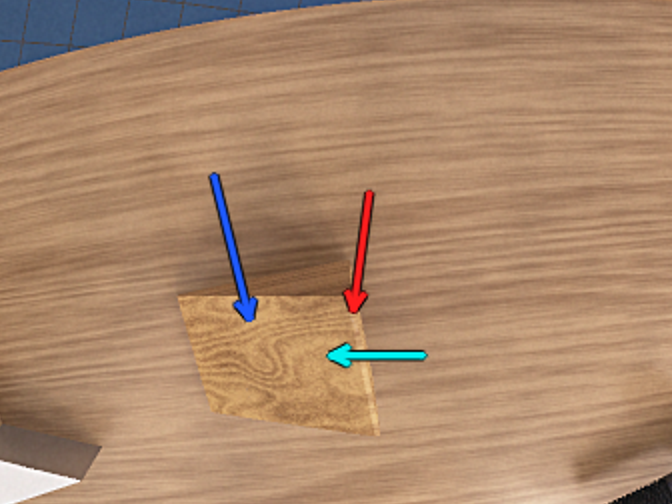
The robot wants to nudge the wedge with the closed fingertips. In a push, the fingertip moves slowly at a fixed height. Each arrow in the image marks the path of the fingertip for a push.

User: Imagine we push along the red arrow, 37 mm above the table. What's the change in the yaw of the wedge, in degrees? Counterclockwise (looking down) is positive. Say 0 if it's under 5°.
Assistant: -14

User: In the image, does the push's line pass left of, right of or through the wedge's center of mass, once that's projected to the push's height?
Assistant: Right of it
